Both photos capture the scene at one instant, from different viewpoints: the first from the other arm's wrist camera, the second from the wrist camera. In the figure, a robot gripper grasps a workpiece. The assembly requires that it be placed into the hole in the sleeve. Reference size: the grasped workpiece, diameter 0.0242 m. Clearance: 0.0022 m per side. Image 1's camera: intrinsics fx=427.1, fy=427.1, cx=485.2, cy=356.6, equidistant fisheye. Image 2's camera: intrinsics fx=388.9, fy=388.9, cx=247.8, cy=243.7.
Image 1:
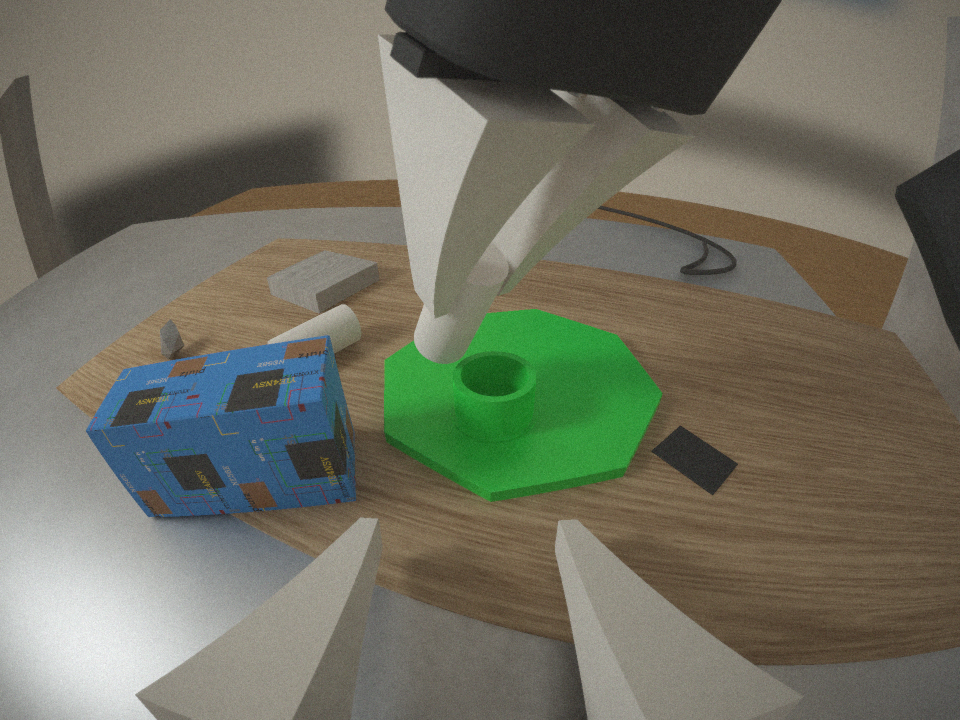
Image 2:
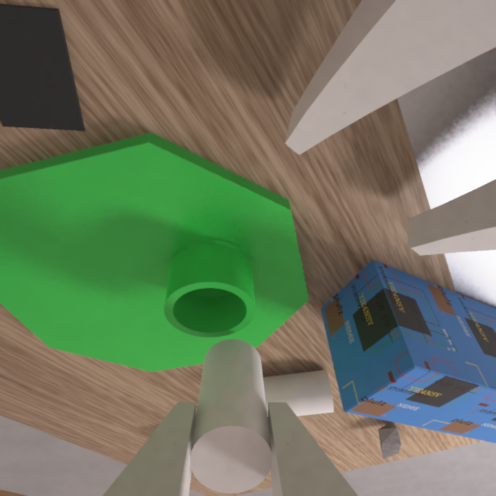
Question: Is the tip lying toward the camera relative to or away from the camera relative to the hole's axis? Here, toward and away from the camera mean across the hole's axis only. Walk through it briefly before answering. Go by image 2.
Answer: Image 2: tip at (232, 364), hole at (210, 311)
Image 1: tip at (440, 340), hole at (494, 374)
Let g be the gap along the axis, d the offset away from image 2's camera, and s the offset to the right in image 2
s ≈ 9.1 mm
In image 2 it looks 21.8 mm out along the axis: 0.8 g + 0.6 d - 0.02 s = 21.8
In image 1 it looks -23.7 mm across the axis (right is positive): -0.65 d - 0.76 s = -23.7
Solving: g = 8.1 mm, d = 25.8 mm
Final answer: Away
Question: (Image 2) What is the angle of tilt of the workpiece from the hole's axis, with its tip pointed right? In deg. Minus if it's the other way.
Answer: +2
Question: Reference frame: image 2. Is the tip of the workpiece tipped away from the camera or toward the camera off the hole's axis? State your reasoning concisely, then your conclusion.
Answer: If it were straight, the workpiece would be seen about 61° from end-on
It's seen about 32° from end-on
Its back end leans 61 - 32 = 29° toward the camera, so its tip points away from the camera
Final answer: Away
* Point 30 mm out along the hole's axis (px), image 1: (494, 311)
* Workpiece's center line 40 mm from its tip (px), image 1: (467, 279)
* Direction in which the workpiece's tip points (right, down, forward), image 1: [-0.32, 0.52, 0.79]
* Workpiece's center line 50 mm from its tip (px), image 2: (231, 458)
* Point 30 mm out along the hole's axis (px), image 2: (207, 385)
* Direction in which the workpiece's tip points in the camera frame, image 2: [-0.03, -0.26, 0.97]
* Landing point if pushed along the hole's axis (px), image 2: (232, 347)
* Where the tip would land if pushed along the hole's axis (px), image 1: (442, 355)
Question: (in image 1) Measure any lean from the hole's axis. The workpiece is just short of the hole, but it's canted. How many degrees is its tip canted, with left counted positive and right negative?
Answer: +18°
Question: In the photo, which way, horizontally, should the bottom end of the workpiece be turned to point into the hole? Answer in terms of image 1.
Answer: Right
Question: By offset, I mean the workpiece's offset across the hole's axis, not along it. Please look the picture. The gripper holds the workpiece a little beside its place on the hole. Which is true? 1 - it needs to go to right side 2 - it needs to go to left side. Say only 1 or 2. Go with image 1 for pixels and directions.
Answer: 1
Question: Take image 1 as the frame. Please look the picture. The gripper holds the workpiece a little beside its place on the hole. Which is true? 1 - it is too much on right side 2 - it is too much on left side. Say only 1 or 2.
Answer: 2
